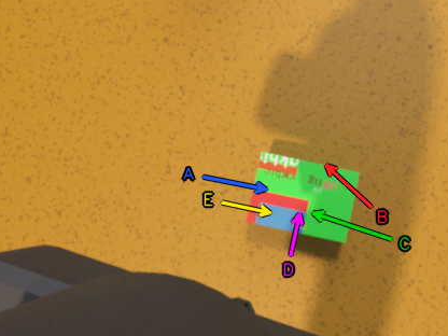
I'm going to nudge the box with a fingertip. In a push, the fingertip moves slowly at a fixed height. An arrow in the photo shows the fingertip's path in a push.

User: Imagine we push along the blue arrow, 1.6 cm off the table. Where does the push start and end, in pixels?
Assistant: From (203, 177) to (265, 189)

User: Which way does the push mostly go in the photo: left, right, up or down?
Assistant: right

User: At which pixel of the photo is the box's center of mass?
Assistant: (304, 196)

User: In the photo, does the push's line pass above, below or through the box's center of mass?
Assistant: Through it

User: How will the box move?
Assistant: It slides along with almost no turn.
